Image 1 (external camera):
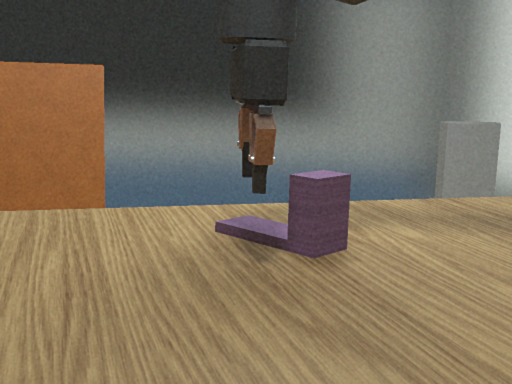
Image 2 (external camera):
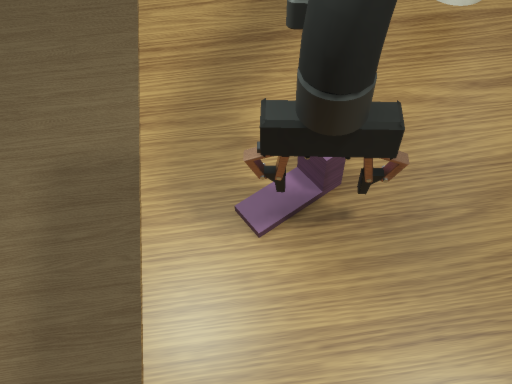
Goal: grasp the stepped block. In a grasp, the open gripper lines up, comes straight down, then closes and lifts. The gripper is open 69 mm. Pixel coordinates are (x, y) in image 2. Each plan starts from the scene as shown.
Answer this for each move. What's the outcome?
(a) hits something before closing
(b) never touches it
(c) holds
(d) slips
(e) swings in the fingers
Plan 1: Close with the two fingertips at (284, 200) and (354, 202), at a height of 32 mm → b
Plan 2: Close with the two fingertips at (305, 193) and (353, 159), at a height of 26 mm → c
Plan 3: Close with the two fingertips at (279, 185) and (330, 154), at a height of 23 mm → c
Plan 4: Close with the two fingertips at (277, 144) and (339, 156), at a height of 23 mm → d
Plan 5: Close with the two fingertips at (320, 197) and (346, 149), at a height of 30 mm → d
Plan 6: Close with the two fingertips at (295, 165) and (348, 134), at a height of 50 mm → c
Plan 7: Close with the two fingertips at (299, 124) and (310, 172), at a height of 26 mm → a
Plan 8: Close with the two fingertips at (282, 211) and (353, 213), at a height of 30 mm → b
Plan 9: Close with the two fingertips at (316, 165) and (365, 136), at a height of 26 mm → a
